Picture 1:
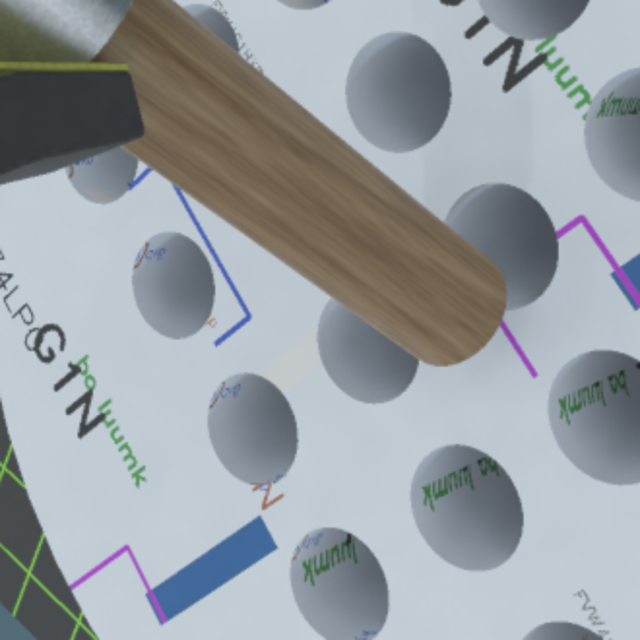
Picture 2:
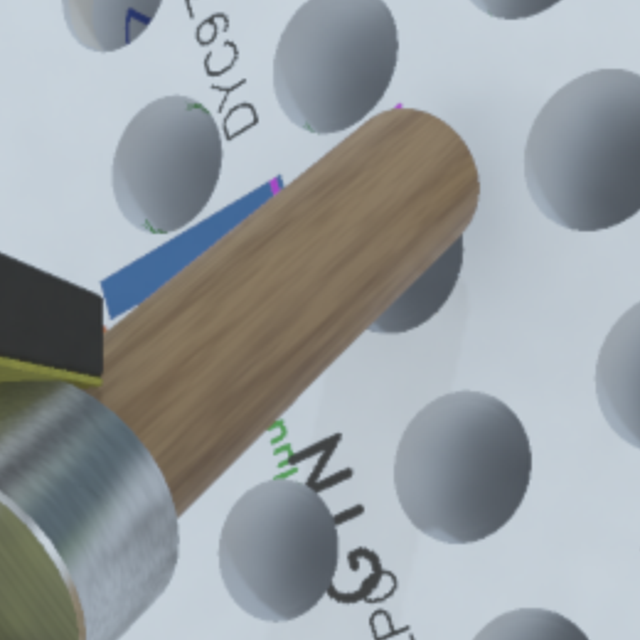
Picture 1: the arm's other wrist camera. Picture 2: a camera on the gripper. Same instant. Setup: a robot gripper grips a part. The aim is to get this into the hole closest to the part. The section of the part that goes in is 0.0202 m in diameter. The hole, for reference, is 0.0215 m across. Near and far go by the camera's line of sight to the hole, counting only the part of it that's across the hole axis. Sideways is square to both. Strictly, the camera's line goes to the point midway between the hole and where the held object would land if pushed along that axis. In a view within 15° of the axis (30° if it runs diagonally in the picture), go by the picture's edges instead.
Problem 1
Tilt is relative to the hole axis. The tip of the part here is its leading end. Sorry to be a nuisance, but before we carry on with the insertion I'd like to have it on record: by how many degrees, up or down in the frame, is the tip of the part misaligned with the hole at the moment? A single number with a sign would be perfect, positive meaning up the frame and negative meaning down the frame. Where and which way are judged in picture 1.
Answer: -34°

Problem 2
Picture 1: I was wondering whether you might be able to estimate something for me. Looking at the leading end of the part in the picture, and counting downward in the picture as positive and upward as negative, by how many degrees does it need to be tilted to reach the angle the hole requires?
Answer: -34°

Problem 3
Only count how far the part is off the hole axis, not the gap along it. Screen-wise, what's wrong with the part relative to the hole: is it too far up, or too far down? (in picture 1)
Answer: It's too far down on the screen.

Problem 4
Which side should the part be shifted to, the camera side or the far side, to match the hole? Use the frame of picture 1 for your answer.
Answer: The camera side, 7 mm.

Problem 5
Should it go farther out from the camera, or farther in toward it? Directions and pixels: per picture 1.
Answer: Farther in toward the camera, 7 mm.
